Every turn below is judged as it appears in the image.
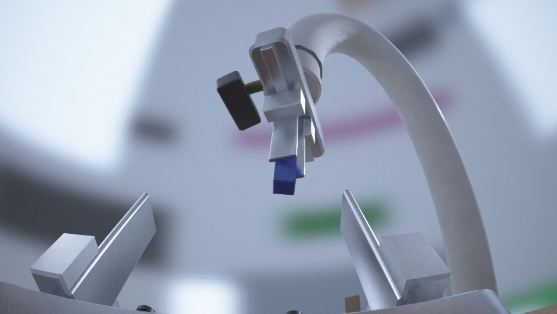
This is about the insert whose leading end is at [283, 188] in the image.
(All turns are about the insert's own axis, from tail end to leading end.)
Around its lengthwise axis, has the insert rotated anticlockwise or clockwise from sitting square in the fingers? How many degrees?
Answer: Clockwise, 21°
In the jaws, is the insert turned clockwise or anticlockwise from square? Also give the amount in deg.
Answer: Clockwise, 21°
